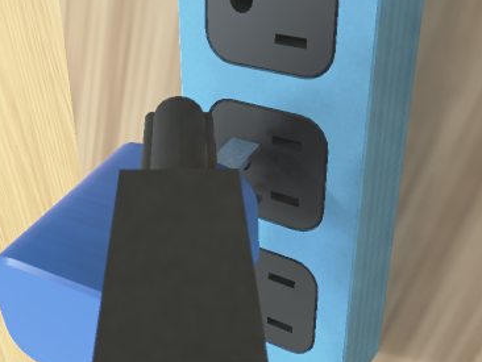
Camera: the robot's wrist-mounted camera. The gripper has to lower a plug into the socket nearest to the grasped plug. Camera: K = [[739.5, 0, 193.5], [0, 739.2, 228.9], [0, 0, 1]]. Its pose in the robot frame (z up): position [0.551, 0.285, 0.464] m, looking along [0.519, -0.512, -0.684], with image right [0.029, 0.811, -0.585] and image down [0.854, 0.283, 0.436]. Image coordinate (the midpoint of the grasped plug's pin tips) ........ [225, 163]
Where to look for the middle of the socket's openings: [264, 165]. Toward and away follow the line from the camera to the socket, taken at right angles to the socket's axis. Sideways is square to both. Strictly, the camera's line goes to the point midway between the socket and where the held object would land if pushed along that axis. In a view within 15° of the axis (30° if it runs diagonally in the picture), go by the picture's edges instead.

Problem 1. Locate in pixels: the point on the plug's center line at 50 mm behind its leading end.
[83, 319]
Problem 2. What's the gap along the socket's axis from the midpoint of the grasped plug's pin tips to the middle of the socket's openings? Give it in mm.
4 mm
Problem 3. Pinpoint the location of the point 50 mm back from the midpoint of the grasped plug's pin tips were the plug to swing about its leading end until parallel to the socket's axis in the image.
[56, 277]
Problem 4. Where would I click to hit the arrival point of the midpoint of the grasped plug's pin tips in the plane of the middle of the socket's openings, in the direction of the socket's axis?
[235, 156]
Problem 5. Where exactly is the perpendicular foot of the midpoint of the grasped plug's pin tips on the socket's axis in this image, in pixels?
[254, 172]
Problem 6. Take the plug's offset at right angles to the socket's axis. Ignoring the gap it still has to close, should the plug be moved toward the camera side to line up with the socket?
Yes
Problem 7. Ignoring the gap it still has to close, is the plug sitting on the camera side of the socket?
No
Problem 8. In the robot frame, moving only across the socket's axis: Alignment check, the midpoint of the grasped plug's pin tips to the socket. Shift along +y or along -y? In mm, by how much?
+y, 7 mm
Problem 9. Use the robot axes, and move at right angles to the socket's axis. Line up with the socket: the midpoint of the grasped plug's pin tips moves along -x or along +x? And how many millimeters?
0 mm
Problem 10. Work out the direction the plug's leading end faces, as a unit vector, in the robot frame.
[-0.14, -0.08, -0.99]
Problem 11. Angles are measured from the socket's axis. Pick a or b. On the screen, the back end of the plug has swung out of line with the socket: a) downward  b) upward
a
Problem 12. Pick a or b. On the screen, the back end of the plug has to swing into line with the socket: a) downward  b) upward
b
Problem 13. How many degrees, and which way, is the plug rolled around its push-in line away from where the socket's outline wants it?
2° clockwise.
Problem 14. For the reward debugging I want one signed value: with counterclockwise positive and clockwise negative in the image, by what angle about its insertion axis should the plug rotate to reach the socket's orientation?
2°
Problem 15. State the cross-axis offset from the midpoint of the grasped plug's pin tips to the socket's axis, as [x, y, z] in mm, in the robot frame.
[0.3, 7.1, 0.0]
